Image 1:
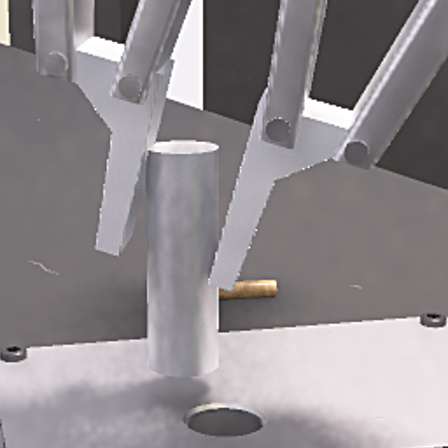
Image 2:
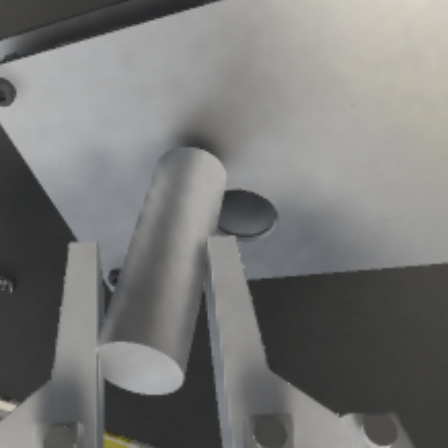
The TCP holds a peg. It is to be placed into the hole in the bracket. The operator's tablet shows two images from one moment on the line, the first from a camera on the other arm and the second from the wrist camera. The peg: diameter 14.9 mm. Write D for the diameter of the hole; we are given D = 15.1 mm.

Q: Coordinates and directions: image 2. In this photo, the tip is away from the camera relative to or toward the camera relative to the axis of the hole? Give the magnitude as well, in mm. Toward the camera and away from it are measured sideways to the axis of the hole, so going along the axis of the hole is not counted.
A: Toward, 14 mm

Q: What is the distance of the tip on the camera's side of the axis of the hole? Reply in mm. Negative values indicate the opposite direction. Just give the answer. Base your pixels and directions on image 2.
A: 14
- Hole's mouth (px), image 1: (224, 419)
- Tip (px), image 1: (183, 364)
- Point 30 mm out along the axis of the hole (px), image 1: (225, 274)
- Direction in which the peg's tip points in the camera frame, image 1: [0.01, 0.97, 0.25]
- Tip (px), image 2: (190, 174)
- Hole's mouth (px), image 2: (240, 216)
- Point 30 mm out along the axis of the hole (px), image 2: (220, 325)
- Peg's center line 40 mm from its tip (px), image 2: (146, 334)
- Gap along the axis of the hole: 5 mm
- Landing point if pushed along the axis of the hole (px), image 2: (195, 158)
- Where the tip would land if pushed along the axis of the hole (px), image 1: (183, 387)
